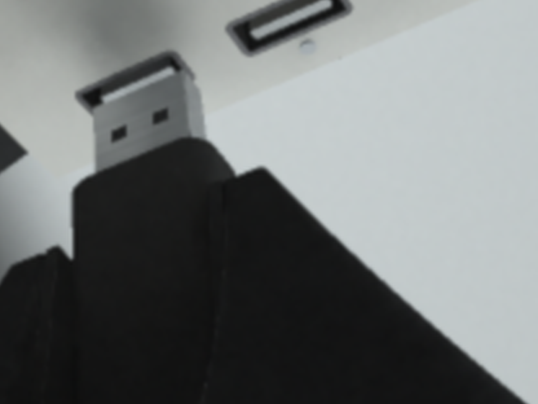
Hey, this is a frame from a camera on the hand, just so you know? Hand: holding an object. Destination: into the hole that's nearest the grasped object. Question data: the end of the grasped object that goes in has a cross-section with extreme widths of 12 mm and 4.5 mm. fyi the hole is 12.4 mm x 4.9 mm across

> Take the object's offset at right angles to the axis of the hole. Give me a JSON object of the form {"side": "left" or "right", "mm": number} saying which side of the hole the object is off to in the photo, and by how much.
{"side": "right", "mm": 1.2}
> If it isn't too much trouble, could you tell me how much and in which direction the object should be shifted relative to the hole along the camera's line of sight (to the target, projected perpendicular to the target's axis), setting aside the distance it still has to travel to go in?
1.1 mm away from the camera
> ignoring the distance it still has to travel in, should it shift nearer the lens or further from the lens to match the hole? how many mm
further from the lens, 1.1 mm
